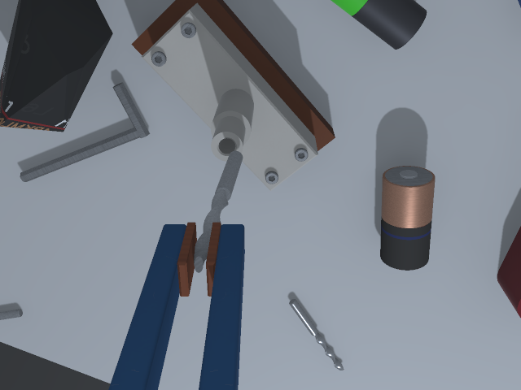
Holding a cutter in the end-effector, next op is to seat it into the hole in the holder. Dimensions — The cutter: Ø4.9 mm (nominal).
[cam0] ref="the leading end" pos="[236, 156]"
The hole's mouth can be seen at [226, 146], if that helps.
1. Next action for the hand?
Tilt the cutter's back end 3.6° to the right, pivoting on its leading end. Move the cutter 3.8 mm to the left and 1.9 mm nearer to the camera. Then slide it straight in.
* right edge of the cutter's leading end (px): [241, 158]
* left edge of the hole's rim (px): [218, 145]
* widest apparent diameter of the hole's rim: 17 px
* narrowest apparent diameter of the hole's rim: 16 px
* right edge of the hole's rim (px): [235, 148]
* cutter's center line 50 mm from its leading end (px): [209, 232]
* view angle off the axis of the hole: 22.2°
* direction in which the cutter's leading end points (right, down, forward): [0.10, -0.47, 0.88]
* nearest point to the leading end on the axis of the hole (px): [226, 149]
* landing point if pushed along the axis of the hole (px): [236, 154]
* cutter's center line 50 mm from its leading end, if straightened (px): [222, 230]
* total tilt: 4.1°
